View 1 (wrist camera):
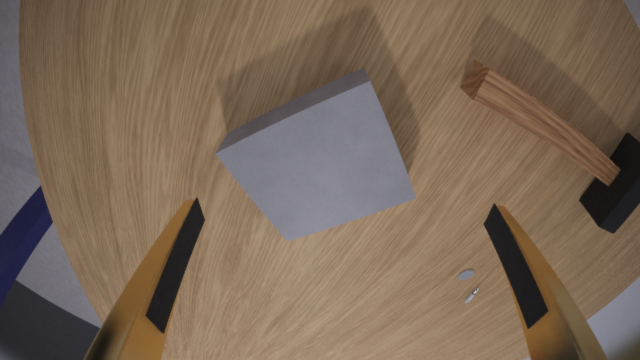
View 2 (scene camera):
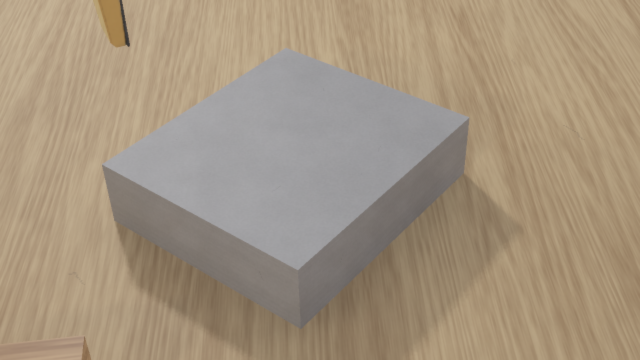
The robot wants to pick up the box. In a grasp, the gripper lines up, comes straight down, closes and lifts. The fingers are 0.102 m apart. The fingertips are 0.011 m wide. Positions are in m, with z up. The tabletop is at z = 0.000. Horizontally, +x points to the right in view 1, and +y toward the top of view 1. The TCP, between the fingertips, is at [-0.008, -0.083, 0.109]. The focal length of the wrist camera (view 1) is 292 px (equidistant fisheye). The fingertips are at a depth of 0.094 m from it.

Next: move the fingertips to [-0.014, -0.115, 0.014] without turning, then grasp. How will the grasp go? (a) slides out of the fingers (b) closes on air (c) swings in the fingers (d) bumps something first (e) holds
d
